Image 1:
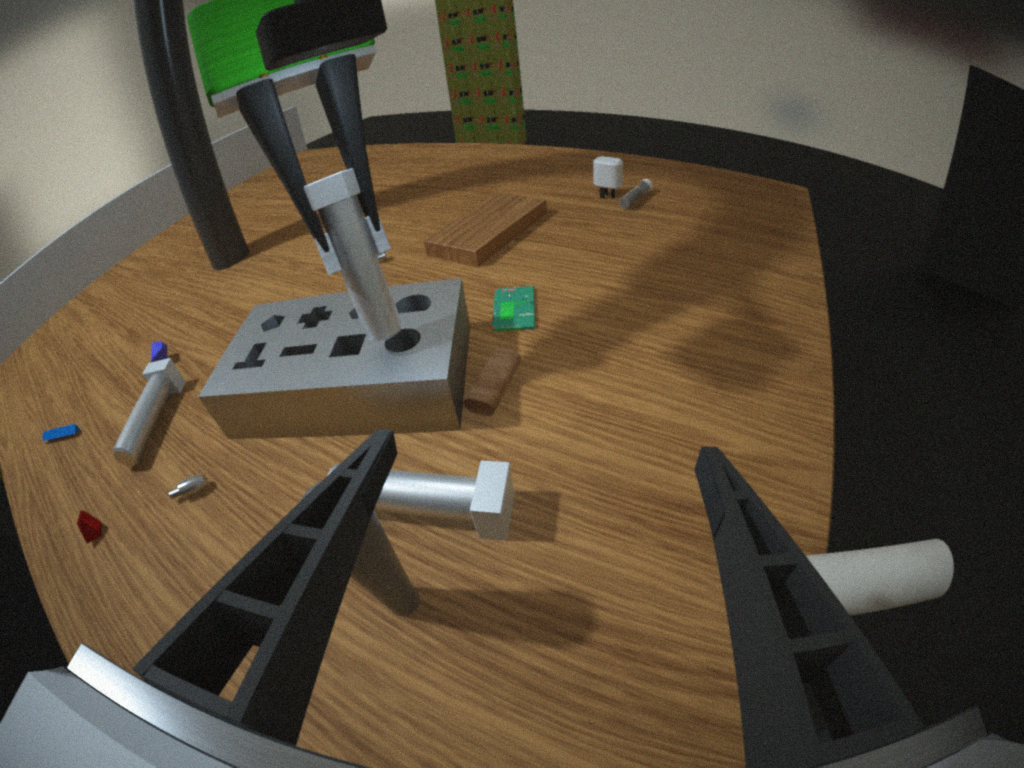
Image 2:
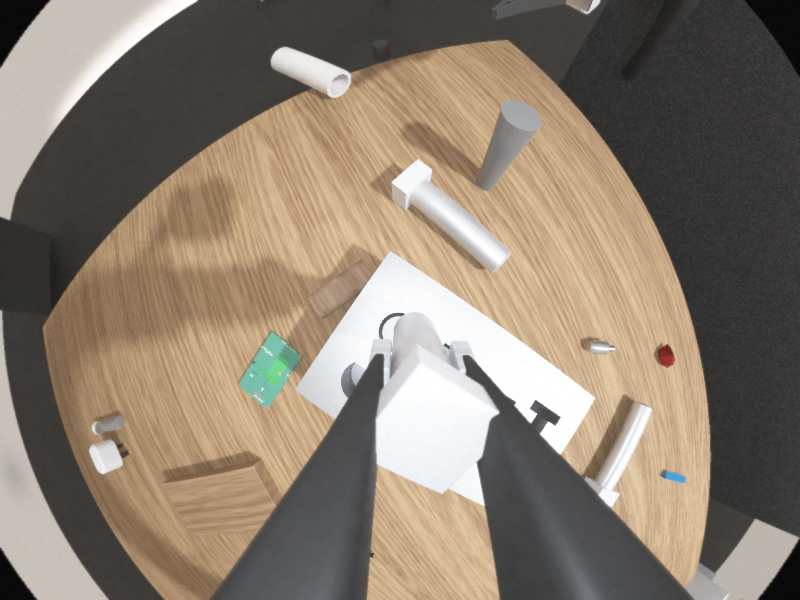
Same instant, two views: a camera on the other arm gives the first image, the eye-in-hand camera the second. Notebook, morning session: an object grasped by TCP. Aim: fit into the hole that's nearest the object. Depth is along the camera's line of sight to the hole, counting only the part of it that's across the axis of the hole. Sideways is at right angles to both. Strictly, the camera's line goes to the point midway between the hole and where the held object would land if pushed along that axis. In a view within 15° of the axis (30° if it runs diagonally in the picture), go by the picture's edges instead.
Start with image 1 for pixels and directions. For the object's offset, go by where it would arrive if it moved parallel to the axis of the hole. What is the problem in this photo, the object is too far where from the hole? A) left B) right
A
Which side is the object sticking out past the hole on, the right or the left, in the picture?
left
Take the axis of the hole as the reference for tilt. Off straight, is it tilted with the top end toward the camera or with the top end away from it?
Top away
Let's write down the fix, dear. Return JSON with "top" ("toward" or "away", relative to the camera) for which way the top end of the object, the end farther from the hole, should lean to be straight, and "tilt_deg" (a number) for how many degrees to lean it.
{"top": "toward", "tilt_deg": 16}
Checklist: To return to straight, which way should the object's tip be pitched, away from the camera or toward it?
The tip should be pitched 16° away from the camera.
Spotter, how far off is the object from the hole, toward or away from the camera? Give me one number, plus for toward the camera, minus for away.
+2 mm
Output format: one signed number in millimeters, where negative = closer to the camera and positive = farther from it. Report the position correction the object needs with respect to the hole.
2
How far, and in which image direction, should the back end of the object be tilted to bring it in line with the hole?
4° to the right
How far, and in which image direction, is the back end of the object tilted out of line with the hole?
4° to the left
